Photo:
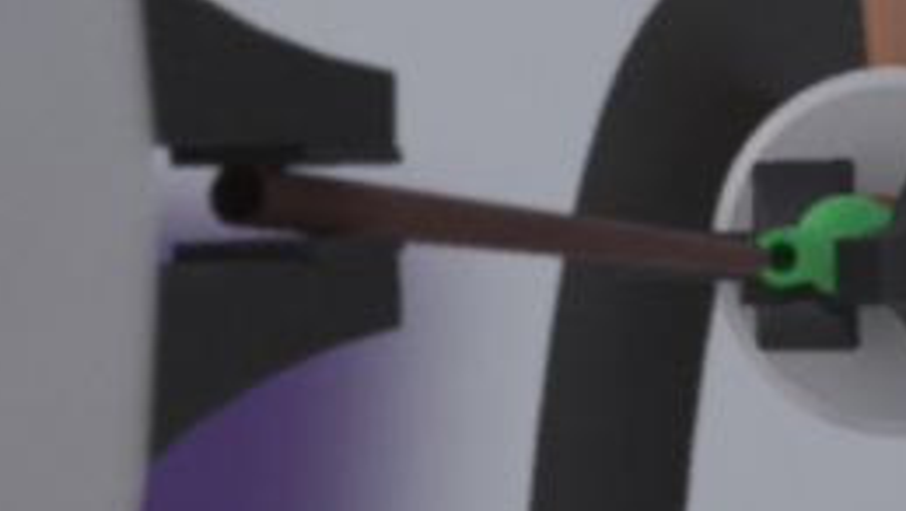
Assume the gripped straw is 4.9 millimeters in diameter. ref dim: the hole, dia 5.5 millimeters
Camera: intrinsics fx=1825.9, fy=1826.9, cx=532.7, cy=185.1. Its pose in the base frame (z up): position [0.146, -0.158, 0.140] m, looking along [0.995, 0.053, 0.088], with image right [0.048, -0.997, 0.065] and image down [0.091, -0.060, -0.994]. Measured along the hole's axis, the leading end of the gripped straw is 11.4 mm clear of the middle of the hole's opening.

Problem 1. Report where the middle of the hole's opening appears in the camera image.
(781, 257)

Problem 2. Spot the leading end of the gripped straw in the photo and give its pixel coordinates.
(754, 258)

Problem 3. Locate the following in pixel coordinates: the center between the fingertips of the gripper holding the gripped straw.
(339, 200)

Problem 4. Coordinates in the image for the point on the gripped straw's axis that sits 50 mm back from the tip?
(667, 248)

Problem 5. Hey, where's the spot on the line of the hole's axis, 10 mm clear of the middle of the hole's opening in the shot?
(768, 259)

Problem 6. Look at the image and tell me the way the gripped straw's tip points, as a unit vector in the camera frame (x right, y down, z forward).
[0.34, 0.07, 0.94]

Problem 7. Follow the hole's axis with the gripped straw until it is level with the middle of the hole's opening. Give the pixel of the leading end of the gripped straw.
(770, 256)

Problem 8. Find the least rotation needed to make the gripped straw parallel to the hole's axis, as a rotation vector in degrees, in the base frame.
[-1, -4, 0]

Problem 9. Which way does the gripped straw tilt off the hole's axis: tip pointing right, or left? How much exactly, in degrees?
0°

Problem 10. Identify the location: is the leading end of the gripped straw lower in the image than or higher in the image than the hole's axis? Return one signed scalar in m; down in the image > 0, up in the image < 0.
-0.0002

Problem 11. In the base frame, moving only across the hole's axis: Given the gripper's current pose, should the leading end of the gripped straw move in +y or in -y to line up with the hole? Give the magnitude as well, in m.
-y, 0.0018 m

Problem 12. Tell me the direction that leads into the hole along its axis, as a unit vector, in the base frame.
[0.95, -0.29, 0.11]

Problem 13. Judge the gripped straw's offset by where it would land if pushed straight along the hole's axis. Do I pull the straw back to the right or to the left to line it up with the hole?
right

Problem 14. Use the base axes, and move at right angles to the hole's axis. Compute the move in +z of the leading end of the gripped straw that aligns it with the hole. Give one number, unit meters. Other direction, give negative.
-0.0001

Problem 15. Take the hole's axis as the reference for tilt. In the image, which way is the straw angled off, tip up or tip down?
Tip down

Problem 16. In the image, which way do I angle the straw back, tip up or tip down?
Tip up
